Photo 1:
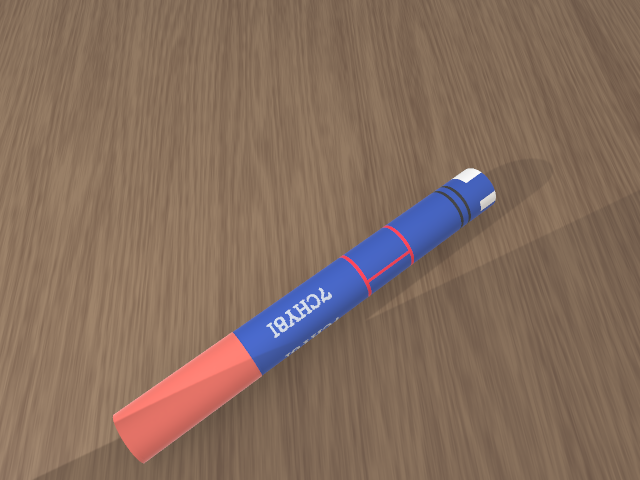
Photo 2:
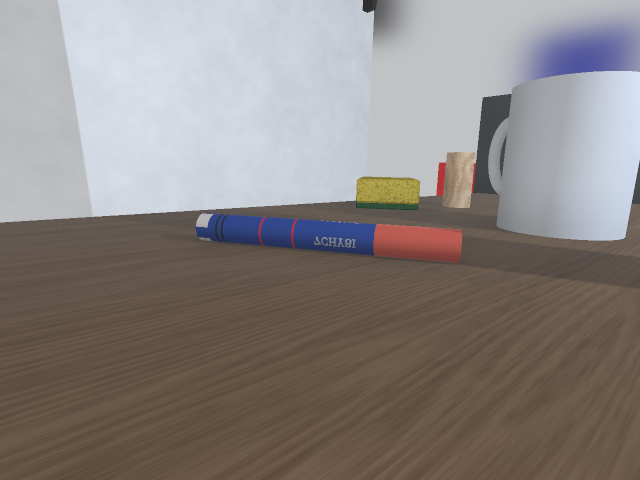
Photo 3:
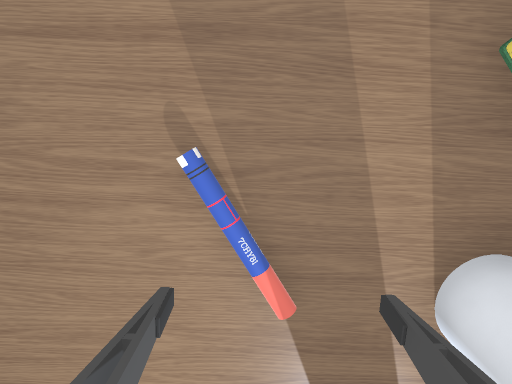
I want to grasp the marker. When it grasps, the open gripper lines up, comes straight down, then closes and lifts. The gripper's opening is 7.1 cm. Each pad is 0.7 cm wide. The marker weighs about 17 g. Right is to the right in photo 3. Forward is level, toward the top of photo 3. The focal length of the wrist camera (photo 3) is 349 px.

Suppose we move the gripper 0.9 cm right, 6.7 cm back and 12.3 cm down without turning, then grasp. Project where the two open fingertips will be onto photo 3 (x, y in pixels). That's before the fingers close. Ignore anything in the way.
[229, 295] and [326, 298]

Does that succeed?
No.

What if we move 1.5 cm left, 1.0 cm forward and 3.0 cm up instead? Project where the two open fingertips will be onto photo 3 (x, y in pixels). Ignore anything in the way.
[86, 319] and [364, 328]

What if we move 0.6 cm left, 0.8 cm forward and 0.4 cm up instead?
[151, 279] and [368, 286]

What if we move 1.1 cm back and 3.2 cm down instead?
[191, 281] and [352, 286]
